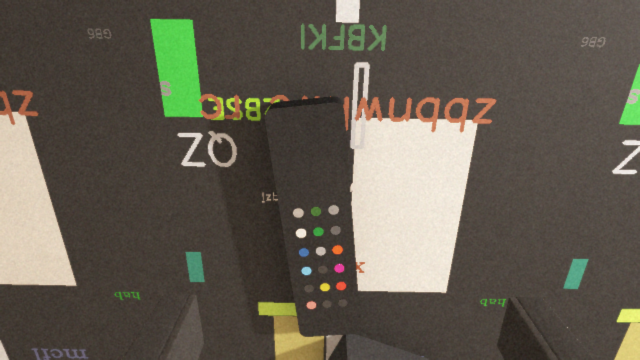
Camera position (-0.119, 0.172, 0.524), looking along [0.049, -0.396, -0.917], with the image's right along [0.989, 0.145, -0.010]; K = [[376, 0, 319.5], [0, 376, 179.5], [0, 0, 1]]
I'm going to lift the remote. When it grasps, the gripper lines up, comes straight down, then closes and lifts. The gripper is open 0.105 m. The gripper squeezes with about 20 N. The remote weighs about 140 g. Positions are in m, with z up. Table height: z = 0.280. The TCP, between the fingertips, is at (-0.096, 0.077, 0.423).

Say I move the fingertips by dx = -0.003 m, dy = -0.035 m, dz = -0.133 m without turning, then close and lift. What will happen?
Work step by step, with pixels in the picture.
Open fingertips: (252, 218) and (400, 219)
Their height above the table: 0.010 m
Way in: clear.
The fingers overlap it by 0.010 m from their tips.
Width at the pads: 0.049 m
Once gripped, the pads press on it head-on.
Weight: about 140 g
Center of mass: (319, 229), 0.009 m horizontally from the middle of where it's gripped
The pads can hold that.
Answer: It's held firmly, and lifts cleanly.
